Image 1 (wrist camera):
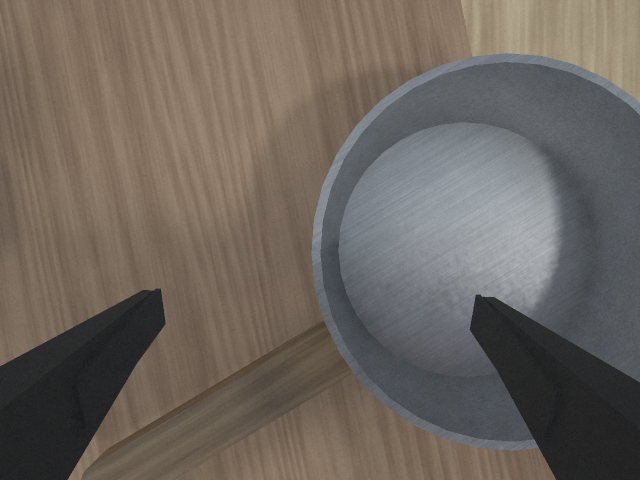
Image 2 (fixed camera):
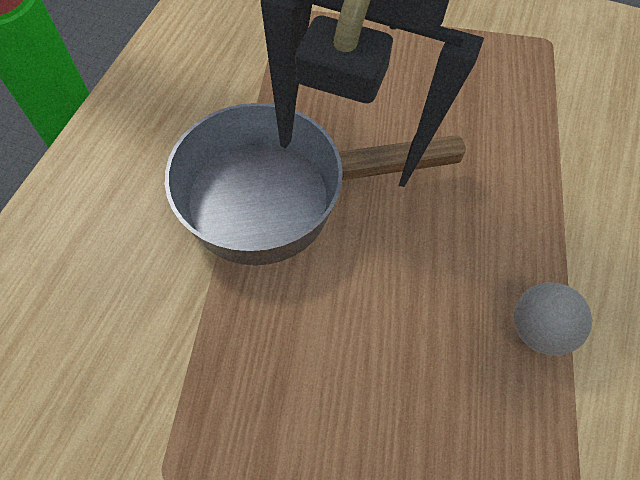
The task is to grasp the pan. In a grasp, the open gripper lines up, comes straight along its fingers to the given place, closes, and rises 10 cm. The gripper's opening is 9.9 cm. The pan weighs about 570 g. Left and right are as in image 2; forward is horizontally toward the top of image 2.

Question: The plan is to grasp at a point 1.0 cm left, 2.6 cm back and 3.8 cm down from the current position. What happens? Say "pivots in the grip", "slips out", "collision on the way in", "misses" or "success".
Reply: pivots in the grip
